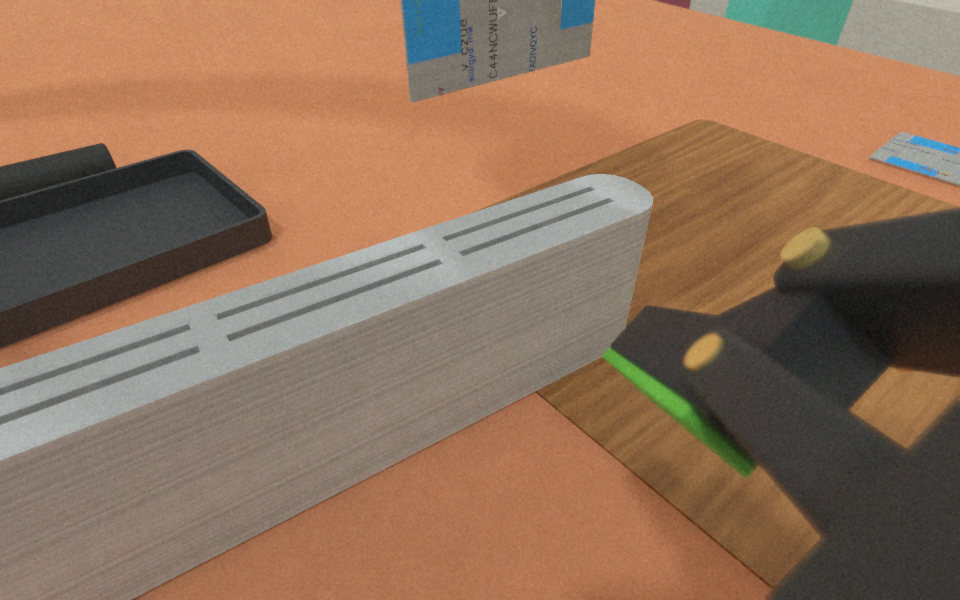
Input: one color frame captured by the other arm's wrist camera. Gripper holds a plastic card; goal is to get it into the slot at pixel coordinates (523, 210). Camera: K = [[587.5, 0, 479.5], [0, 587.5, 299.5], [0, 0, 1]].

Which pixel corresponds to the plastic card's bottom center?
(506, 77)

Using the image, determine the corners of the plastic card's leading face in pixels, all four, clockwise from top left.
(415, 100), (583, 56), (585, 57), (417, 101)

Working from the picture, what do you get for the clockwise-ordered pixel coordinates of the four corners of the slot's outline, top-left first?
(441, 235), (590, 185), (595, 188), (446, 239)

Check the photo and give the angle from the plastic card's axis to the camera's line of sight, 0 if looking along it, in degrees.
71

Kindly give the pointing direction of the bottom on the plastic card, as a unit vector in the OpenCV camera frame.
[0.02, 0.77, 0.64]

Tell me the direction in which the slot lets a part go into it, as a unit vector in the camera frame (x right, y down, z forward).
[-0.01, 0.78, 0.63]

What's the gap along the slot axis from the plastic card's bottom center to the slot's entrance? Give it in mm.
41 mm

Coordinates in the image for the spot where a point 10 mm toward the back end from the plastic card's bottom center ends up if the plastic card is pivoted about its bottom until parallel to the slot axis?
(508, 35)

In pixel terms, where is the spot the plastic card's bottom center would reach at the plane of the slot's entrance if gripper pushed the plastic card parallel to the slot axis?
(501, 220)

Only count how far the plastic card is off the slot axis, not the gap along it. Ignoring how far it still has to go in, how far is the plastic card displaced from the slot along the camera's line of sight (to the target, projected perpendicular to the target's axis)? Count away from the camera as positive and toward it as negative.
-6 mm

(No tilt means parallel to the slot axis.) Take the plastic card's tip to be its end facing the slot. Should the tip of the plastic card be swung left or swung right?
It should be swung left.

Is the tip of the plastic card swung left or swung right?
It's swung right.

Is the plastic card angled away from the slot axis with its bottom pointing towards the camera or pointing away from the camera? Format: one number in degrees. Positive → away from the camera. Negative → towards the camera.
1

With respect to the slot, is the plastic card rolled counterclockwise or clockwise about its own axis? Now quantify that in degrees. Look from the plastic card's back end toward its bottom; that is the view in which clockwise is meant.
0 degrees
